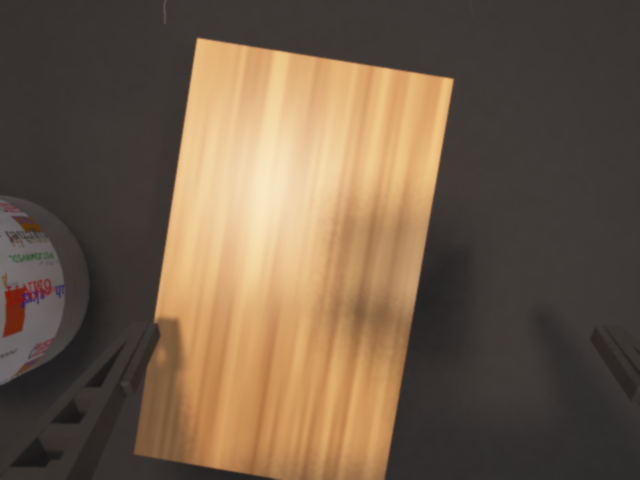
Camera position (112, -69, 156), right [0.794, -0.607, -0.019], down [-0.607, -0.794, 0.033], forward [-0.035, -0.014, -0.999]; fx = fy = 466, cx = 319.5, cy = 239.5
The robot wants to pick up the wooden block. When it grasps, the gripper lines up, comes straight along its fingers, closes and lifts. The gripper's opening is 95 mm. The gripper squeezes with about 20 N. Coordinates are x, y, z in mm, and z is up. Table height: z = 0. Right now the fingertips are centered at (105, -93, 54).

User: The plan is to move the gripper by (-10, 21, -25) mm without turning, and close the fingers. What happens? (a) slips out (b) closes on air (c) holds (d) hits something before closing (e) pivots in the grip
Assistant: c

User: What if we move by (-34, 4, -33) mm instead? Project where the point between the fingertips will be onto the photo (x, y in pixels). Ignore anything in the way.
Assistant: (262, 361)

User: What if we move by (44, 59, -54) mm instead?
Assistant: (355, 72)

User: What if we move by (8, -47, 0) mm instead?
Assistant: (531, 473)

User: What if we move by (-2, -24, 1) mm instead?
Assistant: (431, 424)

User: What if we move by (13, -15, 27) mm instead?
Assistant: (507, 394)

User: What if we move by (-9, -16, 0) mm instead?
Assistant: (384, 411)
